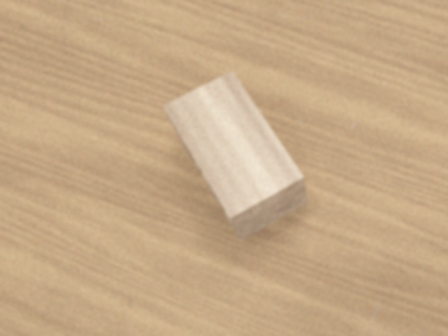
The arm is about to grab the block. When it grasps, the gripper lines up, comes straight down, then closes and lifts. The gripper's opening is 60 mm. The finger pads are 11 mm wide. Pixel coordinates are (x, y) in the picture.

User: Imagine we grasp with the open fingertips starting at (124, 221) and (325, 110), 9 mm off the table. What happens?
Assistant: It's held firmly, and lifts cleanly.
